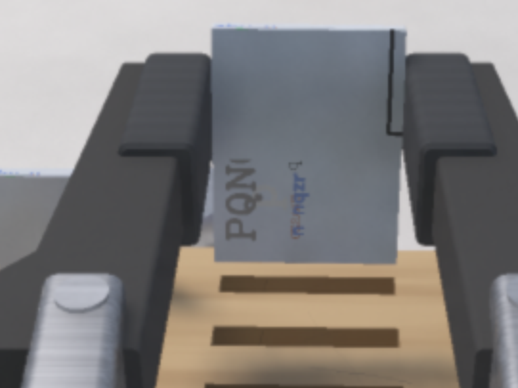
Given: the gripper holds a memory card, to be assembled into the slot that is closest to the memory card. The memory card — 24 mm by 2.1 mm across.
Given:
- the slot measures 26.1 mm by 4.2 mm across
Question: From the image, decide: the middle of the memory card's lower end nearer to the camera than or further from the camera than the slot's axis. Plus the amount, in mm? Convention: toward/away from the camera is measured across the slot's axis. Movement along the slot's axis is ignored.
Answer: nearer, 1 mm

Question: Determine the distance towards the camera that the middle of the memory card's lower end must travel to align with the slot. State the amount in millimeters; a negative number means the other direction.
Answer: -1

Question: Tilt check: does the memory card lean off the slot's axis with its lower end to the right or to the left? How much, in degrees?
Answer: left, 1 degree

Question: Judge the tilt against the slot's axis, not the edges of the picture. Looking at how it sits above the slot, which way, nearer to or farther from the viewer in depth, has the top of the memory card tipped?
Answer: Away from the viewer

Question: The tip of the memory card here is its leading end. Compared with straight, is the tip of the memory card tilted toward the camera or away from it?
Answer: The tip is tilted 9° toward the camera.
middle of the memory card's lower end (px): (305, 260)
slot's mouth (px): (305, 336)
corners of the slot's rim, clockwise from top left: (213, 325), (398, 328), (400, 348), (210, 345)
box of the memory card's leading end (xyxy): [213, 255, 396, 265]
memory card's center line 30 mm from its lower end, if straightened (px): (305, 55)
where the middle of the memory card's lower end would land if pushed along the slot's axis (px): (305, 342)
